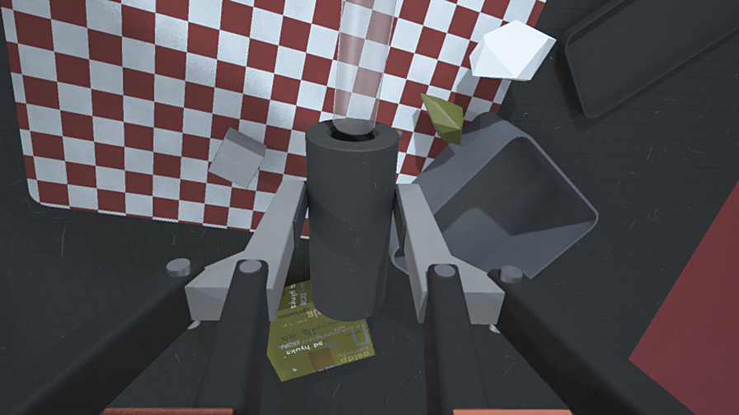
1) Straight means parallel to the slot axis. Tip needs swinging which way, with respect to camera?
Toward the camera.
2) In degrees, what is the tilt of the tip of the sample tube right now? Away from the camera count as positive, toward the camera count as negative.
+16°
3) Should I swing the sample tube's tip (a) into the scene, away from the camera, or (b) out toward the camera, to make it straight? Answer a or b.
b
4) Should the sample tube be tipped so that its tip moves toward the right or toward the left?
Its tip should move toward the right.
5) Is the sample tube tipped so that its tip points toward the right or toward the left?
Its tip points toward the left.
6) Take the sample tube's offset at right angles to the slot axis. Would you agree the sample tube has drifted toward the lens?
No
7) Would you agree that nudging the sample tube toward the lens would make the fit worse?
No
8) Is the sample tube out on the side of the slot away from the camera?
Yes
